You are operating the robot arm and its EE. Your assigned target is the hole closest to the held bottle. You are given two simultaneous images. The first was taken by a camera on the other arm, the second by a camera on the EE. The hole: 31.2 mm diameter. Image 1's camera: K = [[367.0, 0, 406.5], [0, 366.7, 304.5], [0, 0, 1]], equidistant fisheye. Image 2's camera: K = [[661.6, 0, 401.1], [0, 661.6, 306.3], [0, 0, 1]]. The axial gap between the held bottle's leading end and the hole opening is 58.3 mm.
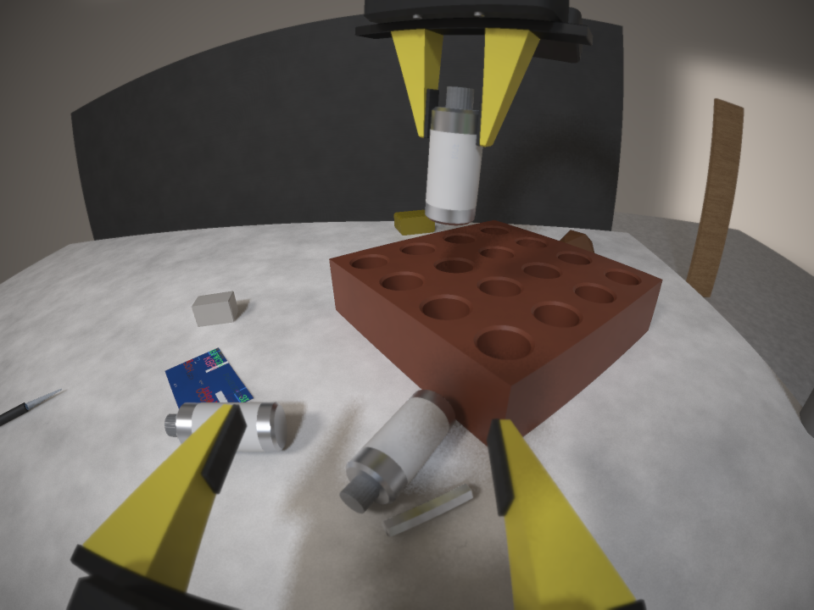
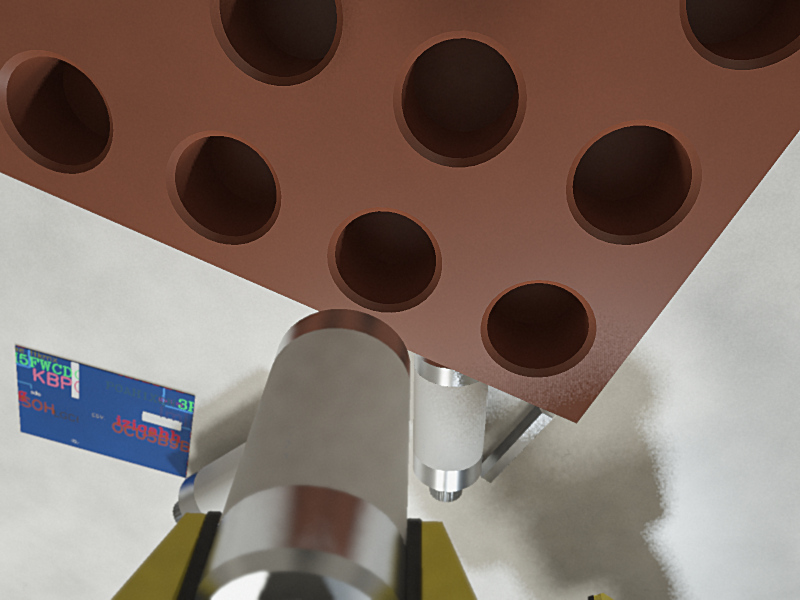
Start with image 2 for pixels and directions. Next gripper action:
Swing the held bottle's rear end 6° left, pivoting on its leading end. Shift the held bottle 1.0 mm right and 2.9 mm farther from the camera. Then guide it straight in.
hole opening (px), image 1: (446, 306)
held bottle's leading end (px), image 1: (449, 218)
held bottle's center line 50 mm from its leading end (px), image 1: (457, 135)
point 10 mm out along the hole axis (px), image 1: (446, 292)
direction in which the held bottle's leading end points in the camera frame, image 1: [-0.05, 0.85, 0.53]
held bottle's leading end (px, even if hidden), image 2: (344, 361)
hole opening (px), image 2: (384, 262)
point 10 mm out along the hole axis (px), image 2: (378, 277)
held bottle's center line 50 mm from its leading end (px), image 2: (312, 542)
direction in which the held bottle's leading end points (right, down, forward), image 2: [0.03, -0.50, 0.86]
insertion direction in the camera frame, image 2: [0.13, -0.49, 0.86]
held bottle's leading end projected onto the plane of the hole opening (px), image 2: (384, 252)
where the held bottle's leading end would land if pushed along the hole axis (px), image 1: (448, 304)
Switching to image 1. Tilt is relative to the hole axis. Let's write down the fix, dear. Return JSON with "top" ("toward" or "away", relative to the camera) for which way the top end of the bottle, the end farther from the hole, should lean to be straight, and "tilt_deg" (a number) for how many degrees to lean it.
{"top": "away", "tilt_deg": 3}
